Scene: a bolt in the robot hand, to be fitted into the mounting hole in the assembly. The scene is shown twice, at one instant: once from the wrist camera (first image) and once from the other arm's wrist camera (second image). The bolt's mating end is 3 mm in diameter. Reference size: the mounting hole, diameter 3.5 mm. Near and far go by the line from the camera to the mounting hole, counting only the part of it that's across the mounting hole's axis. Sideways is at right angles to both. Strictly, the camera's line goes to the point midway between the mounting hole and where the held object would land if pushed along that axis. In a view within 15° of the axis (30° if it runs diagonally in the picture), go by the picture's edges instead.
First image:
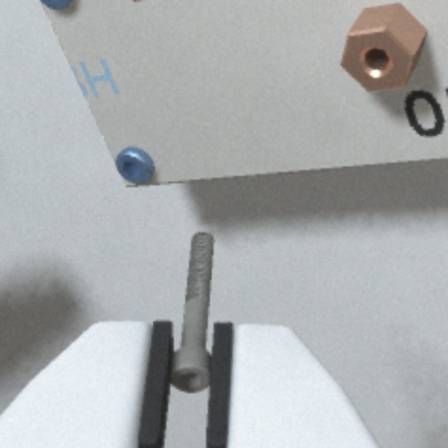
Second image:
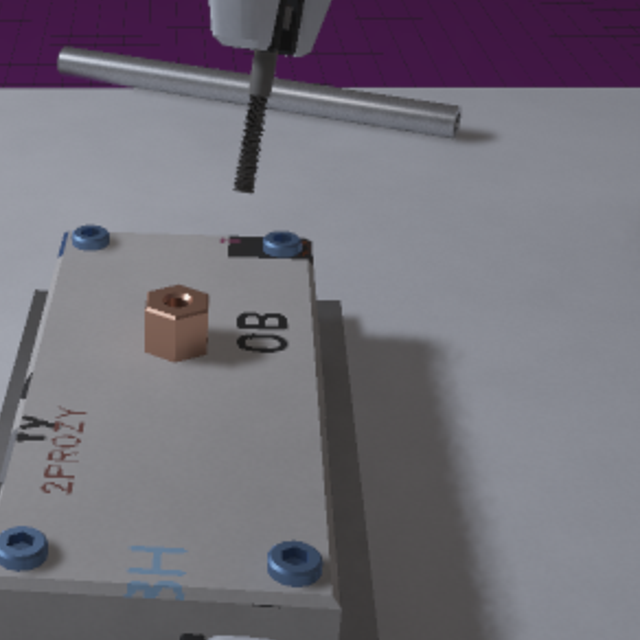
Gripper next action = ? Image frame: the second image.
Tilt the bolt's rear end 7° left and 20° to the near side, pivoting on its tip. Move the bolt 8.6 mm left and 18.7 mm to the far side. Then slide it straight in.
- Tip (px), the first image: [202, 239]
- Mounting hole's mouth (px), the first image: [375, 61]
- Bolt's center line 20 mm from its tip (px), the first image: [192, 354]
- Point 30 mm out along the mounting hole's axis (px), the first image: [301, 187]
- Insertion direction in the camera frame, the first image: [0.35, -0.52, 0.78]
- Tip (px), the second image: [243, 191]
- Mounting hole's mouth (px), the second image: [177, 300]
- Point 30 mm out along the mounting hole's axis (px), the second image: [181, 113]
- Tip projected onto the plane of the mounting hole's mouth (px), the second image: [234, 367]
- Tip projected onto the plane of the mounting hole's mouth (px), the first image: [276, 129]
